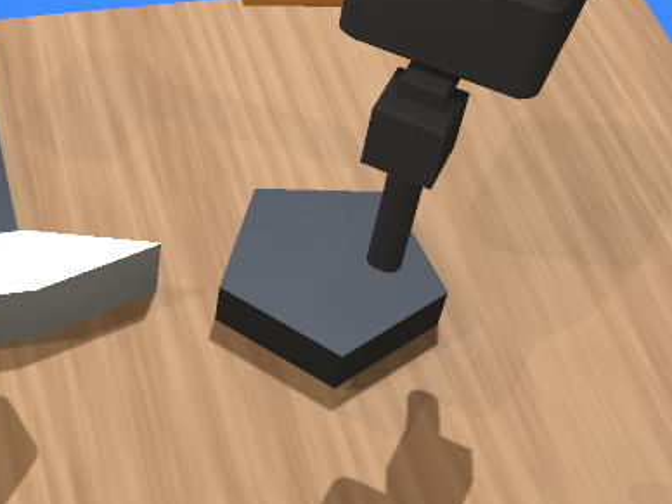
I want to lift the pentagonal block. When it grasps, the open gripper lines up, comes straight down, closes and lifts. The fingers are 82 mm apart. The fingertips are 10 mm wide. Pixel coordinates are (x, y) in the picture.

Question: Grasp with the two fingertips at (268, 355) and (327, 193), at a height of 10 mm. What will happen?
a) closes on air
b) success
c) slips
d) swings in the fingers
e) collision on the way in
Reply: b
